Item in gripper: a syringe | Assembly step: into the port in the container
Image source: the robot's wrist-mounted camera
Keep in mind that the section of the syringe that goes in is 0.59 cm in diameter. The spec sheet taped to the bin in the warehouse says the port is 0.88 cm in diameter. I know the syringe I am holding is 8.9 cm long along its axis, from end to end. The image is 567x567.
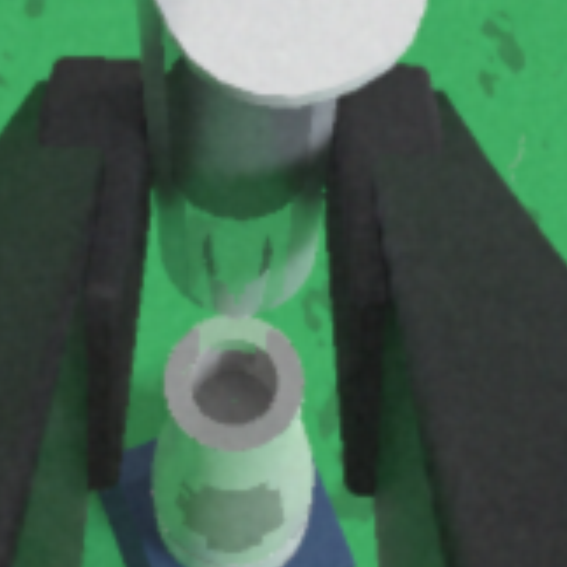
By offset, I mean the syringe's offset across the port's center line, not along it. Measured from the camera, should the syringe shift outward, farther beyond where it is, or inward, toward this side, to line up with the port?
Inward
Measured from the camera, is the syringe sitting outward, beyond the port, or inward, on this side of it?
Outward
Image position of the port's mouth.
[234, 382]
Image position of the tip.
[236, 294]
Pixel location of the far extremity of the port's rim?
[234, 339]
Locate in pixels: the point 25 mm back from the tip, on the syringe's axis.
[238, 196]
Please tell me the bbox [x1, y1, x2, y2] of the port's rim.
[189, 339, 278, 425]
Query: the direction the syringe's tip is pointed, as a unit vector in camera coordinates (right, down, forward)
[-0.01, 0.40, 0.91]
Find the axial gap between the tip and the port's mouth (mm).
22.4
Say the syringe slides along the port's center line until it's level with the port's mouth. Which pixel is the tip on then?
[235, 362]
